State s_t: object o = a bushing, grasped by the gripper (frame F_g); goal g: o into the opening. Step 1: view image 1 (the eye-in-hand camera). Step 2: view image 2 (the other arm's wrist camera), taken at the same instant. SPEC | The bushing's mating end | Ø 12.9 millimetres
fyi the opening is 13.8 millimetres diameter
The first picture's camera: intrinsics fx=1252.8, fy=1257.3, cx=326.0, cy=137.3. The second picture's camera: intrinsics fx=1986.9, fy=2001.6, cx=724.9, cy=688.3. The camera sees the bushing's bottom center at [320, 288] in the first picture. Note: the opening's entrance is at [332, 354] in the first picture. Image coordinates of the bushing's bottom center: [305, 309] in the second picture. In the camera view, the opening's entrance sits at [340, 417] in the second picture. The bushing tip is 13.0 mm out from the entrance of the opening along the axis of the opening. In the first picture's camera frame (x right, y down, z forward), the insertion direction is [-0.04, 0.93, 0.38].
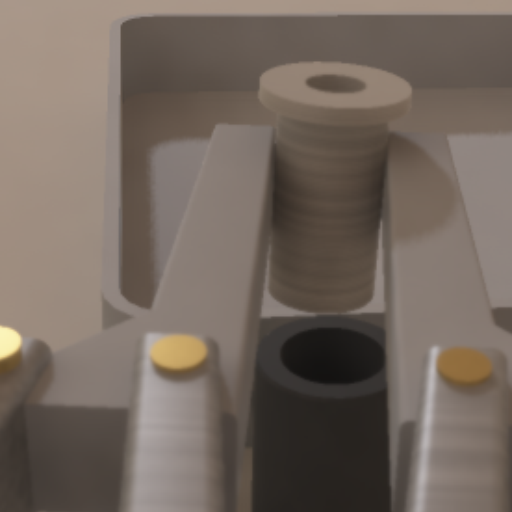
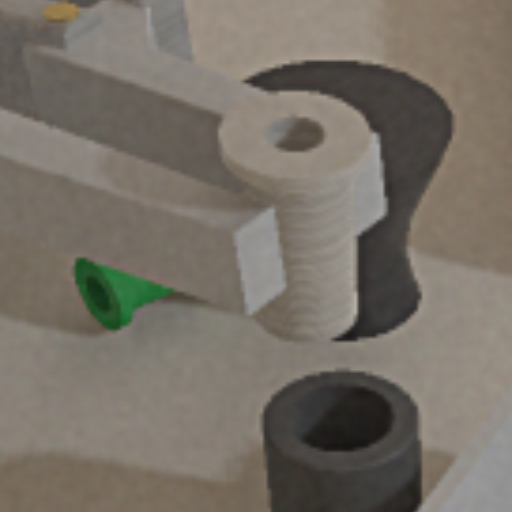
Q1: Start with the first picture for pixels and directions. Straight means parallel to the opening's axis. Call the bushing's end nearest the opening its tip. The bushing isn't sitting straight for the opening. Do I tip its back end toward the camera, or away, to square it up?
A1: Toward
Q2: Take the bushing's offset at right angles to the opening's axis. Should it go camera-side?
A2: No.
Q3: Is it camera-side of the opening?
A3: Yes.
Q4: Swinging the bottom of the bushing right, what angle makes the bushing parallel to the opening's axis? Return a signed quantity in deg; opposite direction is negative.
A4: 2
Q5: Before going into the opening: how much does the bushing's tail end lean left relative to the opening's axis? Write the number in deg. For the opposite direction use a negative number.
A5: -2
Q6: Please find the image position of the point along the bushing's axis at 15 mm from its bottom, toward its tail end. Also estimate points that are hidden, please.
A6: [329, 173]
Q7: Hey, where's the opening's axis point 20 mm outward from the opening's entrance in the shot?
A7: [339, 215]
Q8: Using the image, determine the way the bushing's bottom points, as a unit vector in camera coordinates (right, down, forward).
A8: [-0.07, 0.94, 0.33]
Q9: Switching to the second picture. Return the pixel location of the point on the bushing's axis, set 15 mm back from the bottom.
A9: [299, 211]
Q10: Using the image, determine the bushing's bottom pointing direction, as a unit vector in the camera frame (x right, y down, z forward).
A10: [-0.11, 0.65, 0.75]
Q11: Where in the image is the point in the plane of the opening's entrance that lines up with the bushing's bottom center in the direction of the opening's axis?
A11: [312, 391]
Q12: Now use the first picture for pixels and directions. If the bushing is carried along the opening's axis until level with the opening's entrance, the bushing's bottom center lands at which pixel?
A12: [316, 381]
